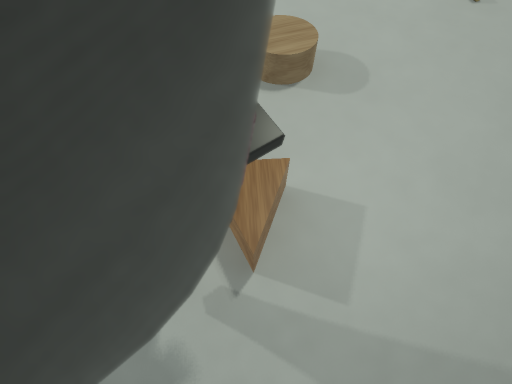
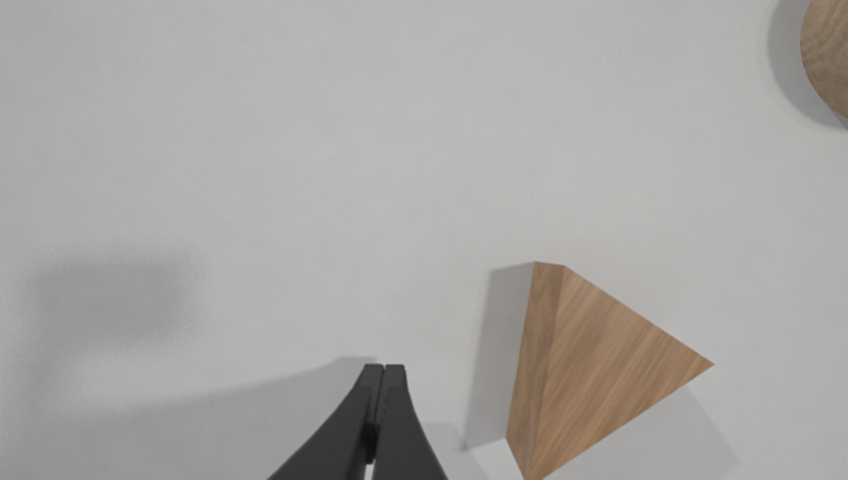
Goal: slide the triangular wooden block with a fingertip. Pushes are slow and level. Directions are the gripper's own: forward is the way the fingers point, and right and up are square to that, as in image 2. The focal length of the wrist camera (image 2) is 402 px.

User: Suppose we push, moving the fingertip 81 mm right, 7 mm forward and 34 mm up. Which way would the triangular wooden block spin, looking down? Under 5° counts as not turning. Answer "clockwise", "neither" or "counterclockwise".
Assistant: clockwise

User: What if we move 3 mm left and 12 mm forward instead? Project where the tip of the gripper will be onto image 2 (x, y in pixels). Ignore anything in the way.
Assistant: [379, 363]
